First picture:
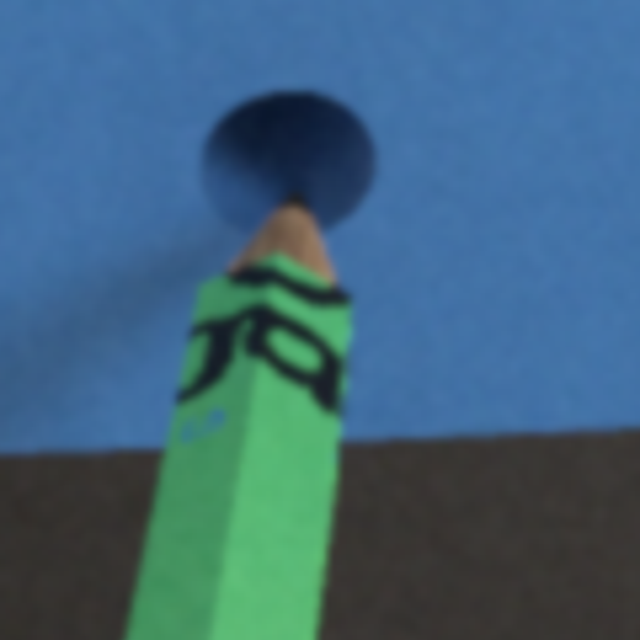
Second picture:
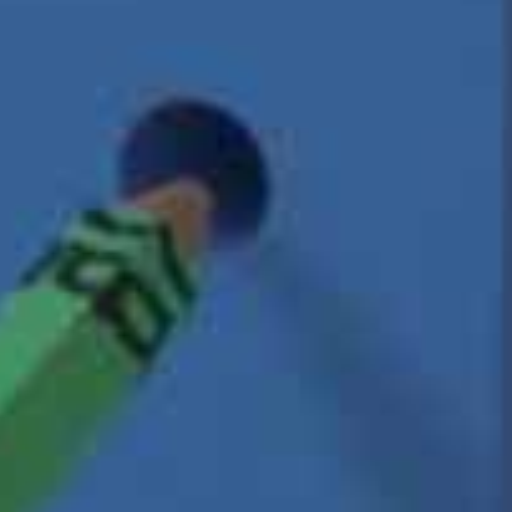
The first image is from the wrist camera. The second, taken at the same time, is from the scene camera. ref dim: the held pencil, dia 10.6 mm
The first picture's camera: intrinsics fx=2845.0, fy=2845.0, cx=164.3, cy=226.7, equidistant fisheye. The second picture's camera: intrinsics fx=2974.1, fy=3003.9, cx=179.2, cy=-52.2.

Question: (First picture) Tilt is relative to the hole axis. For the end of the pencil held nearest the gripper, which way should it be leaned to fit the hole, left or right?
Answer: right

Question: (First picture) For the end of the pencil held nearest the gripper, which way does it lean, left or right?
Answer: left

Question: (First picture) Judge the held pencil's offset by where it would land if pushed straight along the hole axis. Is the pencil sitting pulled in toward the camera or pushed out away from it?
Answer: Pushed out away from the camera, 1.8 mm.

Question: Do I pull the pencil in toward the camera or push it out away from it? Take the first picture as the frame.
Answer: Pull it in toward the camera, 1.8 mm.
